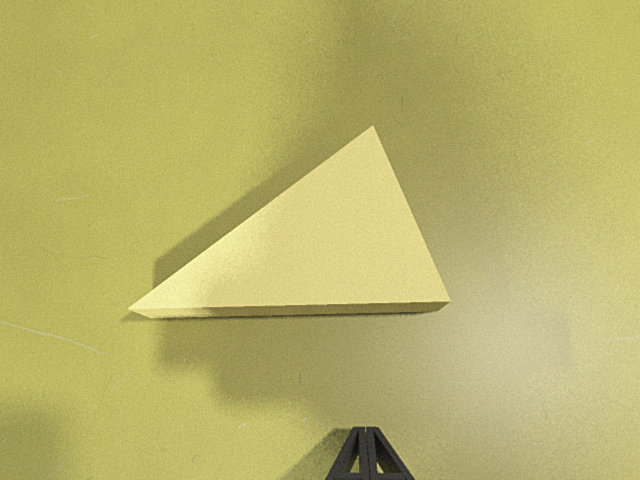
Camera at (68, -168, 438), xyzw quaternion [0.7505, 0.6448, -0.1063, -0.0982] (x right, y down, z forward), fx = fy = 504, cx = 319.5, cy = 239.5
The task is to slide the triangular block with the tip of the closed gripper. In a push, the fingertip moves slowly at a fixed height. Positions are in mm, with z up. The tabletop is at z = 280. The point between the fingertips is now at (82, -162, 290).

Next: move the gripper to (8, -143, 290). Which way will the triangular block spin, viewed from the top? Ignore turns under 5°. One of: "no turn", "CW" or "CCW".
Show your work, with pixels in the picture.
The push goes from (365, 439) to (384, 181).
In the picture, it goes mostly up.
The center of mass is at (319, 249).
The push's line passes right of the center of mass.
Pushing up, right of the center of mass, turns it counterclockwise.
Answer: CCW
